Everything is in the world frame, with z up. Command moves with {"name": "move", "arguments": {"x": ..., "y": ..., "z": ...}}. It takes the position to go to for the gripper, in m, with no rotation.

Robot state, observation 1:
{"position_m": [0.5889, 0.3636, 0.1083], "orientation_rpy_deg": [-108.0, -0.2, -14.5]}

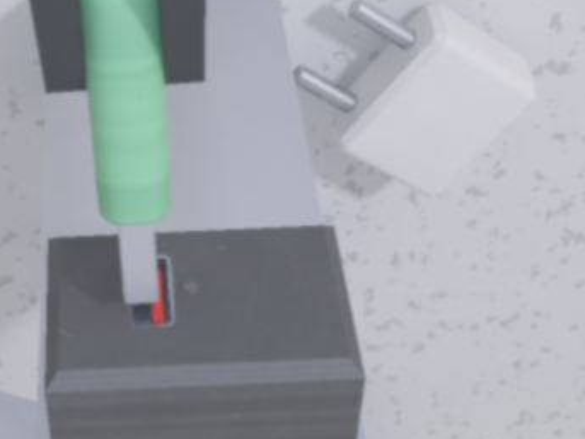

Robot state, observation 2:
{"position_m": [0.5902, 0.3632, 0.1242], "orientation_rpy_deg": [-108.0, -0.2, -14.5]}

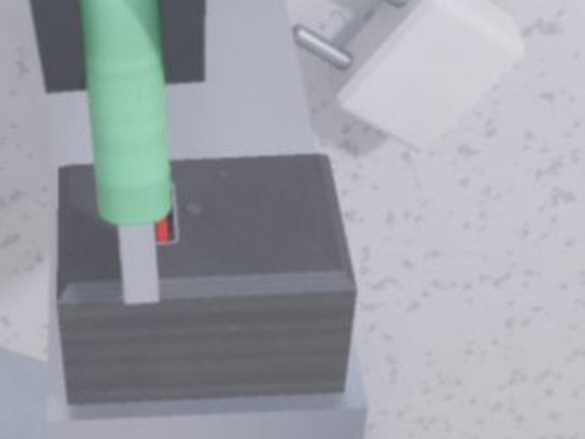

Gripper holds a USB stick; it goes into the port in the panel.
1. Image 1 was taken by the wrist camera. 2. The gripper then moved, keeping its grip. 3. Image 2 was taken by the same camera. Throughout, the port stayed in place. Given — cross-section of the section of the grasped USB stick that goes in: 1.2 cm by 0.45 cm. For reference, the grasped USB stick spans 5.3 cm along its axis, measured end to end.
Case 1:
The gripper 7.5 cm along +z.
{"name": "move", "arguments": {"x": 0.5902, "y": 0.3632, "z": 0.1992}}
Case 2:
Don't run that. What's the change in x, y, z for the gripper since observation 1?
[0.0013, -0.0004, 0.0159]
